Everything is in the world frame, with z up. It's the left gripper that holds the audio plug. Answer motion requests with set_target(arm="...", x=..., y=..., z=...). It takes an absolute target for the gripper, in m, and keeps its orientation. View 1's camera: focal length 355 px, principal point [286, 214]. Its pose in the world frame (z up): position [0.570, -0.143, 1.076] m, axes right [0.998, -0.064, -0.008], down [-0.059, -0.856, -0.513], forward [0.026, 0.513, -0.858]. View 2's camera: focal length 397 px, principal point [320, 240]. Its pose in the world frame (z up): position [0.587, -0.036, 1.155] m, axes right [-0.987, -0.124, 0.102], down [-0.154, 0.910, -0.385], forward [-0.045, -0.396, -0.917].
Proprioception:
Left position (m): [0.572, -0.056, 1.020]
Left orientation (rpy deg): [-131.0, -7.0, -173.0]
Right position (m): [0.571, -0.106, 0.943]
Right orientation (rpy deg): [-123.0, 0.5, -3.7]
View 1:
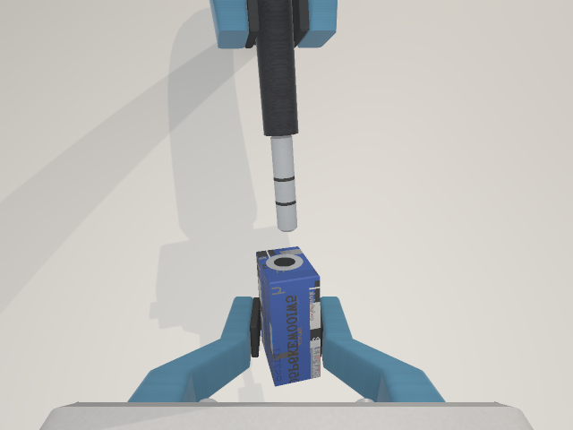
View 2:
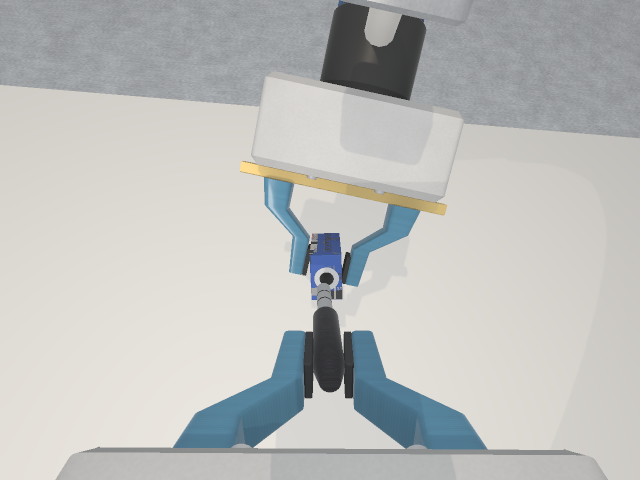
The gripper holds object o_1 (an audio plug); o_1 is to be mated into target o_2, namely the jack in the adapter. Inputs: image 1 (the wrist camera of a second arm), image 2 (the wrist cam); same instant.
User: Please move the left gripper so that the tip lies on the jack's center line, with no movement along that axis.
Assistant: set_target(arm="left", x=0.571, y=-0.056, z=1.020)
